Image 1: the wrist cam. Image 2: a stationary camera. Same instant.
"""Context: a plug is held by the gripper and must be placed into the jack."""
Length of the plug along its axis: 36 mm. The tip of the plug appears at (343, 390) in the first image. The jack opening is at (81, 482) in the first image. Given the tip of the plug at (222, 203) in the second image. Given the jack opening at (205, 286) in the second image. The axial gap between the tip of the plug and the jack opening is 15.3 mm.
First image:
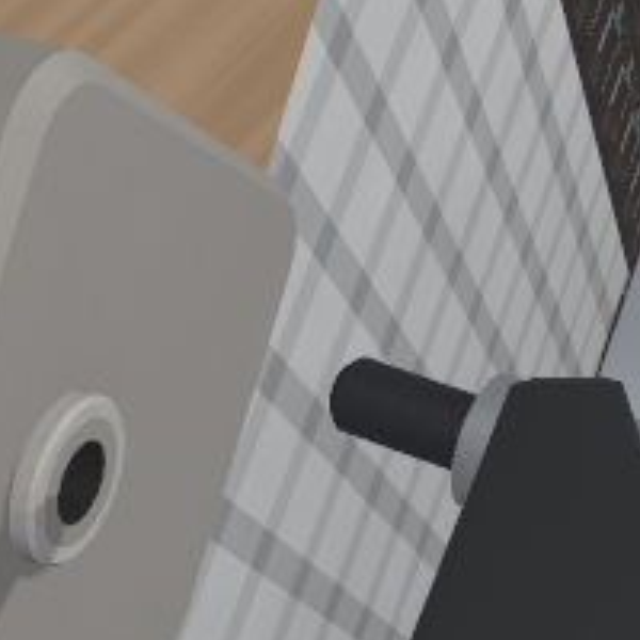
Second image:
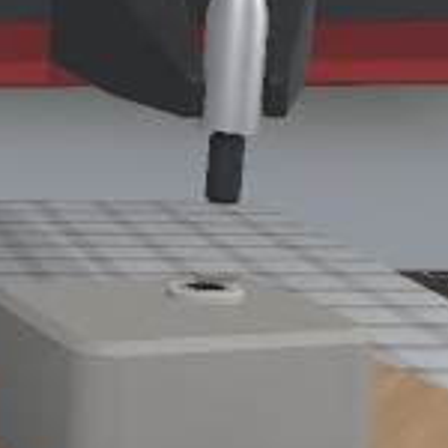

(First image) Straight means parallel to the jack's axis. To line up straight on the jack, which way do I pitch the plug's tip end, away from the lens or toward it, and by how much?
Toward the lens, 5°
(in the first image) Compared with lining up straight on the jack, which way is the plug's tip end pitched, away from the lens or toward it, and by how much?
Away from the lens, 5°
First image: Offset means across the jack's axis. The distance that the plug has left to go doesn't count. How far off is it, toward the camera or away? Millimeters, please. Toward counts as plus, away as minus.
-2.9 mm
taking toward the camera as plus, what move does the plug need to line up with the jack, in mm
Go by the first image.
+2.9 mm
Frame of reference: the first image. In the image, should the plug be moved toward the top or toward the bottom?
Bottom
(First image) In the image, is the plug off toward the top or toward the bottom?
Top
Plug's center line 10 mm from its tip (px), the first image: (470, 434)
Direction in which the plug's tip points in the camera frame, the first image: [-0.90, -0.31, 0.29]
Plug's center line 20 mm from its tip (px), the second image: (232, 74)
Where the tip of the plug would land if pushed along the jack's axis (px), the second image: (219, 302)
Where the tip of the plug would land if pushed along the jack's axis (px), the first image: (147, 333)
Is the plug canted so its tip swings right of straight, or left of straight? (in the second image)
Left
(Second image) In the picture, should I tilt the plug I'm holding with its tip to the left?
No
